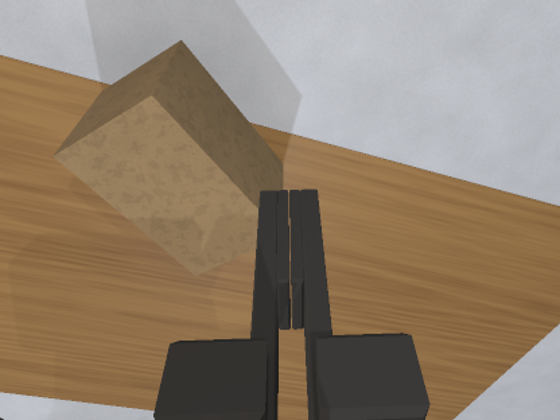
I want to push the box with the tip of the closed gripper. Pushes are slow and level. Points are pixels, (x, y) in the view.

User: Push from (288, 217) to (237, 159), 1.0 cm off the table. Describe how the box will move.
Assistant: It slides, and turns counterclockwise by about 10° (seen from above).
